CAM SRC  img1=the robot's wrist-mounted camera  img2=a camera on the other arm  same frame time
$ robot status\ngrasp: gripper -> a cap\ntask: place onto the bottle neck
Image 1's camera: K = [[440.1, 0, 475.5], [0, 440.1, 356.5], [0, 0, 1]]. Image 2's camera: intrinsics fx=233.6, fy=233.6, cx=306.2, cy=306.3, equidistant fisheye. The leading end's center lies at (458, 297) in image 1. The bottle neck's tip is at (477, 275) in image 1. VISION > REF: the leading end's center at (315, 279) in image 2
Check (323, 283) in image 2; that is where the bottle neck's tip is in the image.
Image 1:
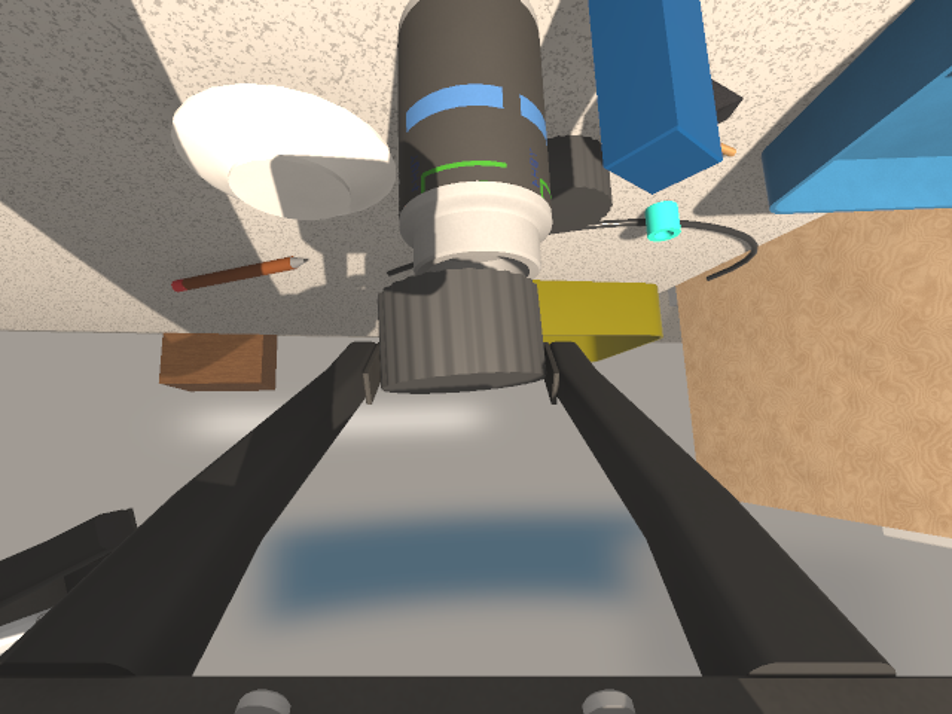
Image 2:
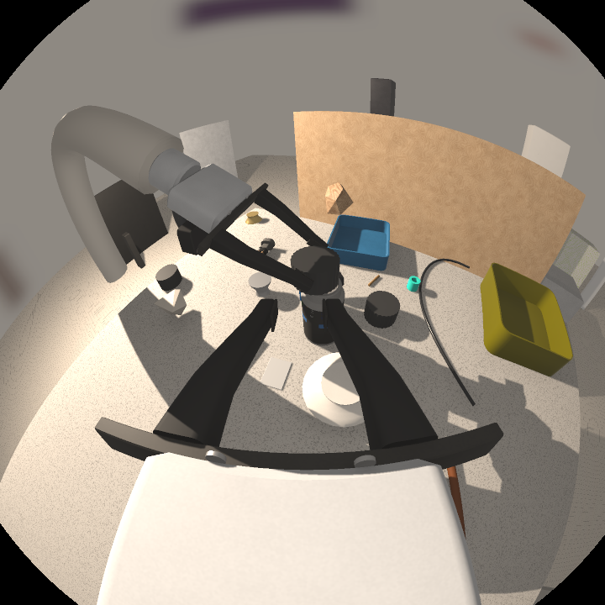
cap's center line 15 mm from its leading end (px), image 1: (461, 344)
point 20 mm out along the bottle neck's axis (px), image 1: (480, 334)
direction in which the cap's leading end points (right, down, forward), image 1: [-0.08, -0.98, 0.17]
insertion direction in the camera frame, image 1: [-0.04, -0.99, 0.17]
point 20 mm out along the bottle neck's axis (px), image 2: (323, 269)
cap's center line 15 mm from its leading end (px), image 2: (315, 268)
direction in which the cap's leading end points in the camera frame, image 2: [0.03, 0.69, 0.72]
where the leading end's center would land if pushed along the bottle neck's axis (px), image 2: (315, 286)
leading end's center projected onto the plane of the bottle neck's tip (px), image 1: (457, 268)
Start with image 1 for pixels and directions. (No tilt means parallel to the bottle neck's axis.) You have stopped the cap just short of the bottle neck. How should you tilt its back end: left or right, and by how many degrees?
Left, 2°
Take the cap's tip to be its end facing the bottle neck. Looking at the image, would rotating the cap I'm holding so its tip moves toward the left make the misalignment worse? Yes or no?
Yes
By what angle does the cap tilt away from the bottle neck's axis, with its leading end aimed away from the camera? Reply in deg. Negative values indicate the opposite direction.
0
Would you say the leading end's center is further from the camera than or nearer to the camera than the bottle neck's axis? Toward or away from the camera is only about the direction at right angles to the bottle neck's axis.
nearer
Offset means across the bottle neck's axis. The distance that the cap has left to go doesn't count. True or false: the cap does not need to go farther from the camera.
False
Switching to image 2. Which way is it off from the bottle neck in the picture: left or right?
Left
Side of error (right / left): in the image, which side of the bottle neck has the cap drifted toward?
Left
